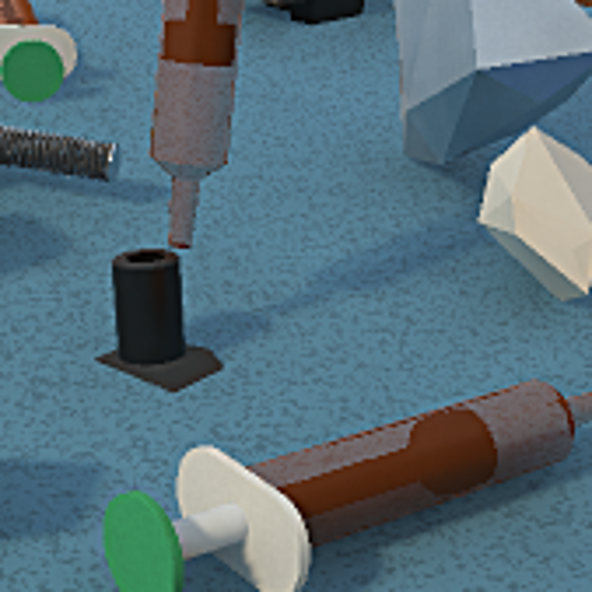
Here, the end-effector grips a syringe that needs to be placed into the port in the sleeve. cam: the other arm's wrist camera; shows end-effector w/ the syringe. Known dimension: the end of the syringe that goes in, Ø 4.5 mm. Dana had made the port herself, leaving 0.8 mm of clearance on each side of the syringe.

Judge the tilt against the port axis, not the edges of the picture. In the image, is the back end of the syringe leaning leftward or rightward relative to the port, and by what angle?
Rightward, 9°
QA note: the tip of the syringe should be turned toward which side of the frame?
Right
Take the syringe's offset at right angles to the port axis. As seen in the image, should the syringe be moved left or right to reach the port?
Left
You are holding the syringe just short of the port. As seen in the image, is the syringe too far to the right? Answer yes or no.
Yes
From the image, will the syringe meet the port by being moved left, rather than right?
Yes
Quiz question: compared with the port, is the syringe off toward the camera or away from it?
Away from it
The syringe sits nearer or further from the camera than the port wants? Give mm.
Further, 4 mm.
